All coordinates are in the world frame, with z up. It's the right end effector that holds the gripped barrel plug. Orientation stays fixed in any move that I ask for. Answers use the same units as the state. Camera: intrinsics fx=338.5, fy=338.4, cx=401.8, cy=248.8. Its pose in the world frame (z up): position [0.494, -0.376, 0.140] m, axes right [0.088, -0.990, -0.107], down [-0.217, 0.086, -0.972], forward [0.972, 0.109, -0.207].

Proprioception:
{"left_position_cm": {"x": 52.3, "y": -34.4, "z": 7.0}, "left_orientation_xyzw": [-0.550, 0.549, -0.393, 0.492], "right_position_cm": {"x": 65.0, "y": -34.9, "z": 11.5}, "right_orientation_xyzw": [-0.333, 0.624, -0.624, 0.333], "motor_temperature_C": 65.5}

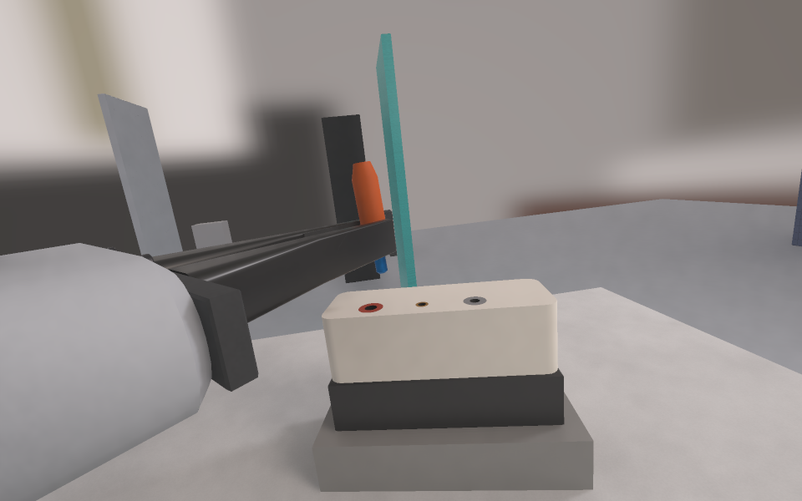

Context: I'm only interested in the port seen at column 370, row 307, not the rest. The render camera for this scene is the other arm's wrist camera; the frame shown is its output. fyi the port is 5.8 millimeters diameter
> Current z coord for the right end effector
11.5 cm
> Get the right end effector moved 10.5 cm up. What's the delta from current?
{"x": 0.0, "y": 0.0, "z": 10.5}
